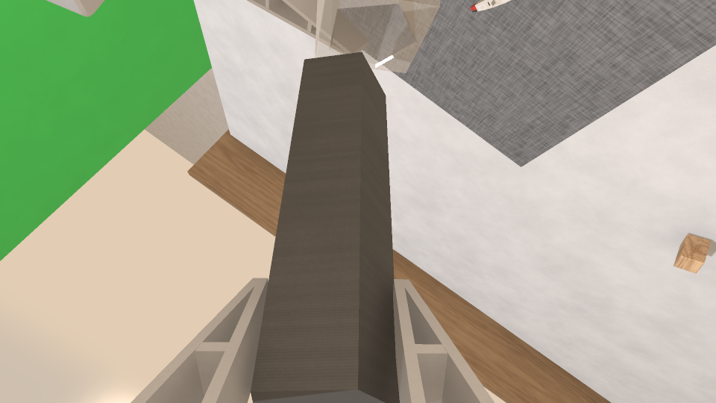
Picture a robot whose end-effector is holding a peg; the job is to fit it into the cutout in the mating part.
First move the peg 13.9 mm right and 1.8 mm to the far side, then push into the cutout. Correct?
Not yet. Tilt the peg's tail end 19 degrees to the far side, pivoting on its tip. Roll it 3 degrees clockwise, as seen from its tail end. Then make that move, and push it straight in.
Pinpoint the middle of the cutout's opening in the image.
(371, 36)
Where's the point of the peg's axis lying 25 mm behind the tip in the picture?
(337, 129)
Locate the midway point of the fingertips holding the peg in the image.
(331, 297)
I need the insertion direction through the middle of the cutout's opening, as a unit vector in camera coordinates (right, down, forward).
[0.00, -0.95, 0.32]
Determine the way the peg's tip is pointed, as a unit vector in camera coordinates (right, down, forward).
[0.01, -0.80, 0.61]
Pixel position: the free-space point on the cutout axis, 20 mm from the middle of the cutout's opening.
(372, 74)
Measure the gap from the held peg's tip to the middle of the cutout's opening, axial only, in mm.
28.7
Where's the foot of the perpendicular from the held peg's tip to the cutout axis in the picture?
(372, 91)
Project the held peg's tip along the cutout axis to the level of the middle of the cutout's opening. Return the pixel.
(341, 34)
